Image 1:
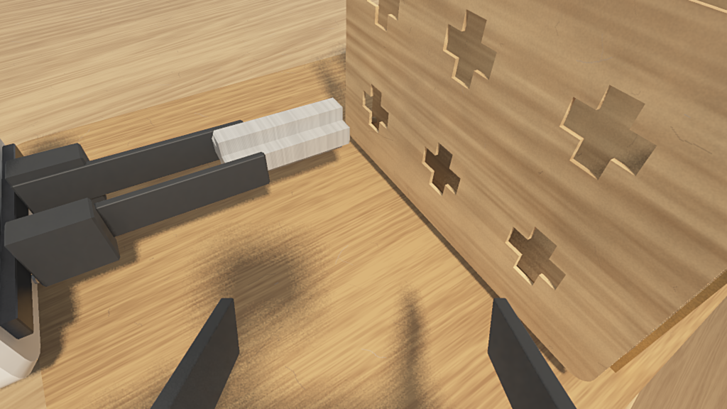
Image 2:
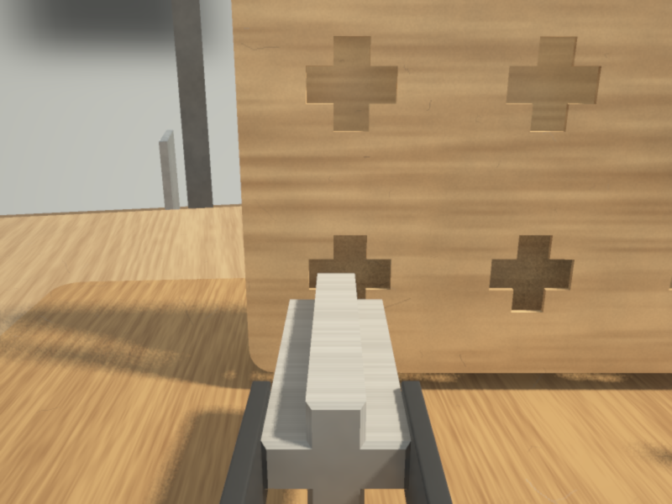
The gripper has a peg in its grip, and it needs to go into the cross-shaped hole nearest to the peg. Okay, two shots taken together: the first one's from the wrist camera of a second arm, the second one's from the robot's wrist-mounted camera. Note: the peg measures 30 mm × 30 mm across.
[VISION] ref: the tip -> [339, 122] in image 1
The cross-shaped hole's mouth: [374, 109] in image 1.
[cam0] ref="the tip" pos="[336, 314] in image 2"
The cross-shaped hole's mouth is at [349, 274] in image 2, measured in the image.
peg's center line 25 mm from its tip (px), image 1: [303, 133]
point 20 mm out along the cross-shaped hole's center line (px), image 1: [347, 117]
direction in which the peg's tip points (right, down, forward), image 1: [0.86, -0.35, 0.38]
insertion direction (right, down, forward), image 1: [0.86, -0.35, 0.38]
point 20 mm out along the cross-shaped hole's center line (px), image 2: [351, 295]
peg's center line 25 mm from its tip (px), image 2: [336, 350]
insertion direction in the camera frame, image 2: [0.00, -0.30, 0.95]
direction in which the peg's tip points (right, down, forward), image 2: [0.00, -0.30, 0.95]
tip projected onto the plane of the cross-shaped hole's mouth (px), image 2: [336, 288]
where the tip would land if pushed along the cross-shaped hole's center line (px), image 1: [370, 113]

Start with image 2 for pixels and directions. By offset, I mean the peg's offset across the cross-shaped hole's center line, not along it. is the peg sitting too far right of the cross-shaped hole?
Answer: no

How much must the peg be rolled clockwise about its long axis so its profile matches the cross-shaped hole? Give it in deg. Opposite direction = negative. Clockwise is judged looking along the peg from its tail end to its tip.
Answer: 0

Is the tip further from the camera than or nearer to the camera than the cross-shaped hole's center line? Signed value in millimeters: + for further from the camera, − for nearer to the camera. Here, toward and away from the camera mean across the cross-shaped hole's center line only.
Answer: +5.4

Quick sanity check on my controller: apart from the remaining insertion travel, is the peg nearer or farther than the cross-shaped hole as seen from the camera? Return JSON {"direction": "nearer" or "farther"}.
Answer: {"direction": "farther"}

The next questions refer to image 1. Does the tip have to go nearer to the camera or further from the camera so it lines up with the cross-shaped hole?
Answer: nearer

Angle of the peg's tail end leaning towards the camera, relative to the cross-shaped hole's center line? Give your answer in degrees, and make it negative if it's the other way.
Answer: 0
